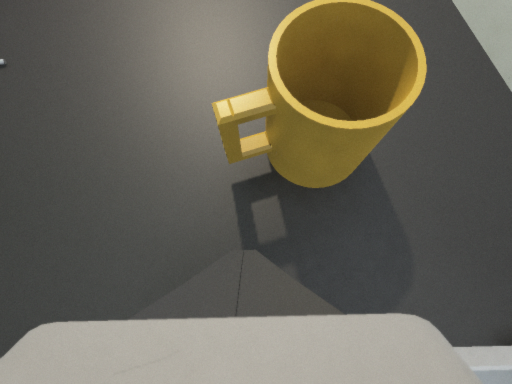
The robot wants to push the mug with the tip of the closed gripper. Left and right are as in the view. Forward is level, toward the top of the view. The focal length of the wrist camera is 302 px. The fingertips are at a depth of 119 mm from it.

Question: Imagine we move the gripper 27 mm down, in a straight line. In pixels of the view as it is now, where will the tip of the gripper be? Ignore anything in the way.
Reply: (247, 261)

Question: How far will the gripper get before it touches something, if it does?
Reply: All the way
